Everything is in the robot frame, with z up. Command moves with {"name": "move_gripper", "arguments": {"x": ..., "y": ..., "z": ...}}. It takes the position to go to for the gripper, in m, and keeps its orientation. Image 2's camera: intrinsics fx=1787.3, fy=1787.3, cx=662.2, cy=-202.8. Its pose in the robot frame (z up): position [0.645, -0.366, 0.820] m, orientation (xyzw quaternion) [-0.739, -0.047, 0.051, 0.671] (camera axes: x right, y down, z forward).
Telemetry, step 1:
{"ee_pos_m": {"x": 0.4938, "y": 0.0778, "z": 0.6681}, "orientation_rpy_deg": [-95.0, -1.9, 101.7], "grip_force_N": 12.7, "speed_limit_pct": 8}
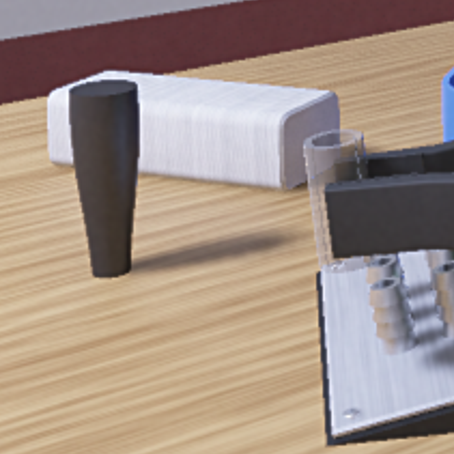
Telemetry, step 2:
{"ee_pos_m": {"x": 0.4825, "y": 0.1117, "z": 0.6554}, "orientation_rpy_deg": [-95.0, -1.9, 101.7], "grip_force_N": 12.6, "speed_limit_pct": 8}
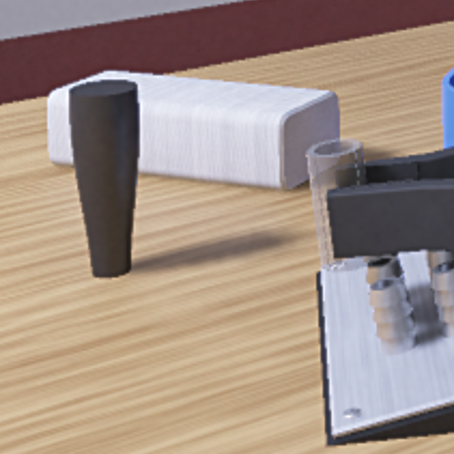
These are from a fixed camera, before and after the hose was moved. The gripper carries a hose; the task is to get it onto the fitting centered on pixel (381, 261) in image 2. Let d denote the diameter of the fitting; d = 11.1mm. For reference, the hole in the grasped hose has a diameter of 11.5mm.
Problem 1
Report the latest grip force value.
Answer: 12.6 N

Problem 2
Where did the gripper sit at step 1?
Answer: {"x": 0.4938, "y": 0.0778, "z": 0.6681}
